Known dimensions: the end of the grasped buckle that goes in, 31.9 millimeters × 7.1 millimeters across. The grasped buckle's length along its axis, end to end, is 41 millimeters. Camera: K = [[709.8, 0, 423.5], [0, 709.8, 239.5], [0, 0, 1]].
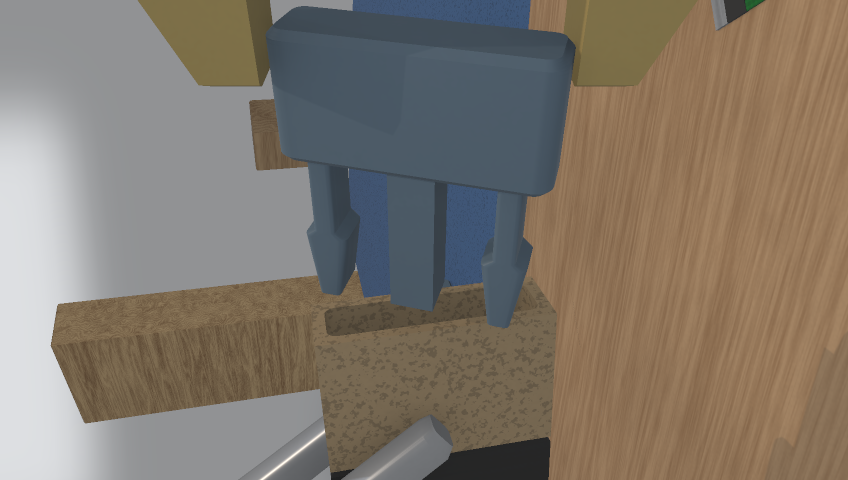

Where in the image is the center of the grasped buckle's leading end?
(418, 294)
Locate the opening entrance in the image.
(431, 308)
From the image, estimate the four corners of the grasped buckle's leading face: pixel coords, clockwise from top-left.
(337, 263), (516, 296), (508, 328), (320, 292)
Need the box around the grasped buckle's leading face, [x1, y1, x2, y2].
[320, 263, 516, 328]
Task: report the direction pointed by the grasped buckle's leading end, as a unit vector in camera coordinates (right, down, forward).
[0.00, 0.79, 0.61]
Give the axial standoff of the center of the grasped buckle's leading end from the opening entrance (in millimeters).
4.3 mm
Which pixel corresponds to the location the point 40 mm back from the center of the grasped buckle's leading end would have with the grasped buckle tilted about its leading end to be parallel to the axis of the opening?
(405, 19)
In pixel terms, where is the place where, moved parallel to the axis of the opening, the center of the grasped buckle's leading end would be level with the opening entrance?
(419, 318)
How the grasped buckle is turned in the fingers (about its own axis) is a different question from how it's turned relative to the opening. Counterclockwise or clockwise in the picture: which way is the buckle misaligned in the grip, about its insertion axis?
clockwise
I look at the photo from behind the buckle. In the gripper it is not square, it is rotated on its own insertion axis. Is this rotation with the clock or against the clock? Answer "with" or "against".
with
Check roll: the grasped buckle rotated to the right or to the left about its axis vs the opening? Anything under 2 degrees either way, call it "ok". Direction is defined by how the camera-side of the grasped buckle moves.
left
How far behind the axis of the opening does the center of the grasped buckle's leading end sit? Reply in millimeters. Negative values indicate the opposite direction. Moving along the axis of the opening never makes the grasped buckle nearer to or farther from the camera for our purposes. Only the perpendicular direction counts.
-2.8
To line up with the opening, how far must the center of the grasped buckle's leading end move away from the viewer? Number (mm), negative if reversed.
2.8
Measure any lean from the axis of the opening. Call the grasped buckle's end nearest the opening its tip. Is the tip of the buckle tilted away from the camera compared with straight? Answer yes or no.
yes
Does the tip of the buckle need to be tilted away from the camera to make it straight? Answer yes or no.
no
